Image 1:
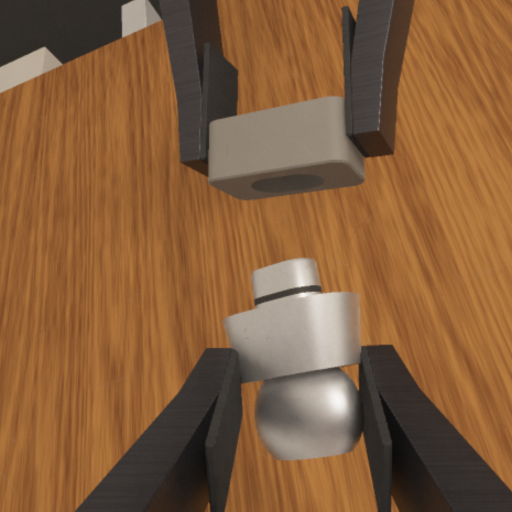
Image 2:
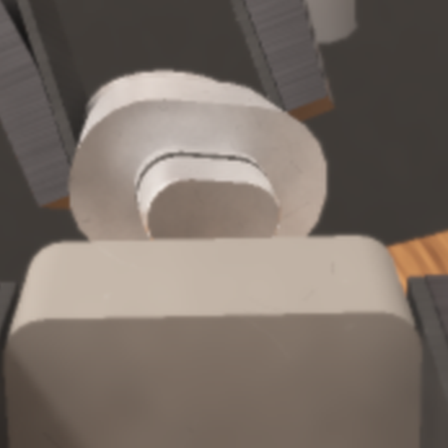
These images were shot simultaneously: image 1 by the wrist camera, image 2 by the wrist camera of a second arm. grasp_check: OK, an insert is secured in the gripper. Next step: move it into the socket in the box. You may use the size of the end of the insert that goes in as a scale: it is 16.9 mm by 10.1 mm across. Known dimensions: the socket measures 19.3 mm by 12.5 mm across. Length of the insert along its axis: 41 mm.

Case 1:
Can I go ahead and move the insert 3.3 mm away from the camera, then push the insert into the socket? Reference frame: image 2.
No. Swing the insert's rear end 9° right, pivoting on its leading end. Roll it 9° clockwise, as seen from its rear end. Then make that move, and guide it straight in.
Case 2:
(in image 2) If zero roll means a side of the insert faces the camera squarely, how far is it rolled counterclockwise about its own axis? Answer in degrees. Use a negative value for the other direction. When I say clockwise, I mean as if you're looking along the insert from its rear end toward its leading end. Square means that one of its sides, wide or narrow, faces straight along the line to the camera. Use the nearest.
28
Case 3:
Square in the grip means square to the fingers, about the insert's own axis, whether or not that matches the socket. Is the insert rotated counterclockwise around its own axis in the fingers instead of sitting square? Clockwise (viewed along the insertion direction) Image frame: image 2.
Yes
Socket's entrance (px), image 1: [287, 184]
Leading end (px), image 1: [282, 267]
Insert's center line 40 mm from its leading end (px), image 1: [312, 449]
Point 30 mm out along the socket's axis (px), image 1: [289, 303]
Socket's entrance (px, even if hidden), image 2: [213, 335]
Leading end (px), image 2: [213, 218]
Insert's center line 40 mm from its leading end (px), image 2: [168, 107]
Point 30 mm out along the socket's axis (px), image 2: [211, 215]
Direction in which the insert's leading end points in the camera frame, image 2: [0.17, 0.23, -0.96]
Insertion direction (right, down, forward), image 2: [0.01, 0.22, -0.98]
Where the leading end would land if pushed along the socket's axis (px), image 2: [215, 306]
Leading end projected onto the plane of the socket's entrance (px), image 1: [281, 180]
